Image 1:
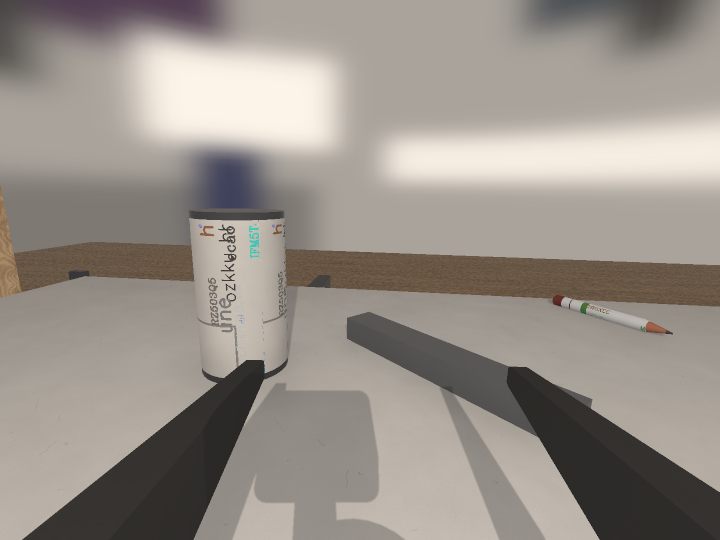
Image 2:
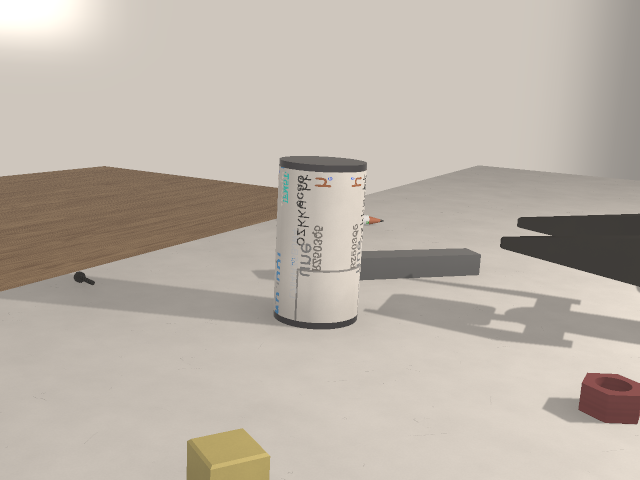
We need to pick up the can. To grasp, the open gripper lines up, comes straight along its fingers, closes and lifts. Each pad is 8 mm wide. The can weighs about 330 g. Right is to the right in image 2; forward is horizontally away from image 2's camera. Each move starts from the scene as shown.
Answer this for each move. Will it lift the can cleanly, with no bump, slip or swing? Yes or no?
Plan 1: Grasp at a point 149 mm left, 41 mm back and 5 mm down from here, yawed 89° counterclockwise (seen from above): Yes
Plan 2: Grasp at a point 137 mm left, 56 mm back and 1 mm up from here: No
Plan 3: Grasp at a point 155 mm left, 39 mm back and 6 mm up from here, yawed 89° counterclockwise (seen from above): Yes
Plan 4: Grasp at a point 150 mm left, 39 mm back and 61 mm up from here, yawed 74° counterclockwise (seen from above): No
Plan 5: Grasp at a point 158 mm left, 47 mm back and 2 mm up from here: Yes
